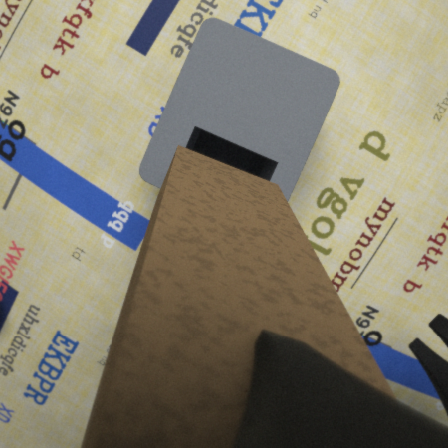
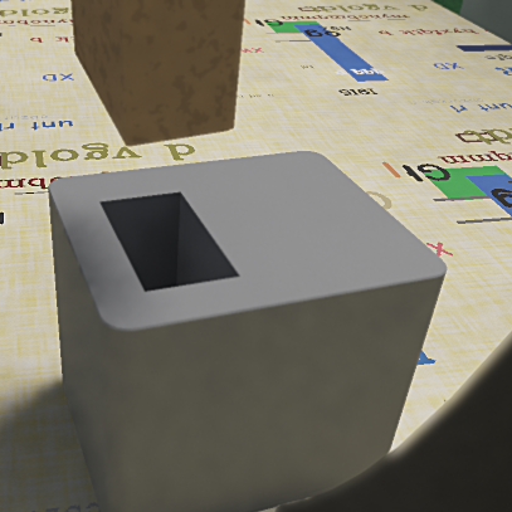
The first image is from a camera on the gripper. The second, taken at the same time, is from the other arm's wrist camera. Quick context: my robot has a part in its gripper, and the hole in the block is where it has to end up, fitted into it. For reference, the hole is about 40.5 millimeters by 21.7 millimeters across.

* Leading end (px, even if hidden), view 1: (217, 190)
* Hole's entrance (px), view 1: (226, 166)
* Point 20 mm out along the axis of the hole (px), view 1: (225, 173)
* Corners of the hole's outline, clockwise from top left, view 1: (195, 126), (278, 162), (258, 205), (176, 169)
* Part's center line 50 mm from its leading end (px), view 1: (222, 241)
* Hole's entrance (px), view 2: (164, 236)
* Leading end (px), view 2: (148, 92)
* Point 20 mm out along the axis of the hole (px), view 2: (167, 157)
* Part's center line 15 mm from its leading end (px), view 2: (148, 19)
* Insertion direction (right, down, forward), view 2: [-0.04, 0.81, 0.59]
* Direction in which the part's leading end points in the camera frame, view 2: [-0.02, 0.73, 0.69]
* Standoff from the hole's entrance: 35 mm
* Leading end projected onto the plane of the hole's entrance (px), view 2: (146, 238)
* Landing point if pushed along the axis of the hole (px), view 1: (222, 175)
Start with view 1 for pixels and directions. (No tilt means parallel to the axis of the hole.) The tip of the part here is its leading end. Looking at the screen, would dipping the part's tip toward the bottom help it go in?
Yes
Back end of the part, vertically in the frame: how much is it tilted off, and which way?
5°, down
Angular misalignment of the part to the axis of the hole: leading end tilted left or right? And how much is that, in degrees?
Left, 5°
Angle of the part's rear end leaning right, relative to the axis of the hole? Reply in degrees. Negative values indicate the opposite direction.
5
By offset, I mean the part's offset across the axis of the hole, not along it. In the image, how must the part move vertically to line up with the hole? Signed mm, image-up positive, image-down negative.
+4 mm
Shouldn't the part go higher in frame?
Yes
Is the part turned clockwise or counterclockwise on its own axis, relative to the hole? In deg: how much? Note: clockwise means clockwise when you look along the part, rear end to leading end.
Counterclockwise, 1°
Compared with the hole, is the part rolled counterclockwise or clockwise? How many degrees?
Counterclockwise, 1°
